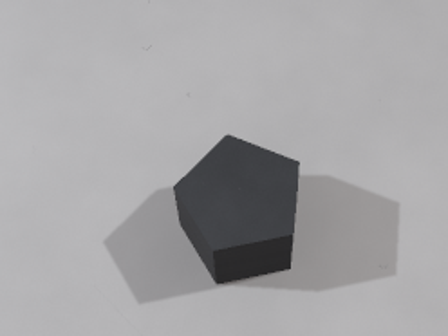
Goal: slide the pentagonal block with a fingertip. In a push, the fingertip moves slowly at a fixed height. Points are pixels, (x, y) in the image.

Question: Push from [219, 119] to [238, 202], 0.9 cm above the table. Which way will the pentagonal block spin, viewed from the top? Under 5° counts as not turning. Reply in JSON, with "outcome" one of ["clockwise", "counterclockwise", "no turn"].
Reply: {"outcome": "no turn"}
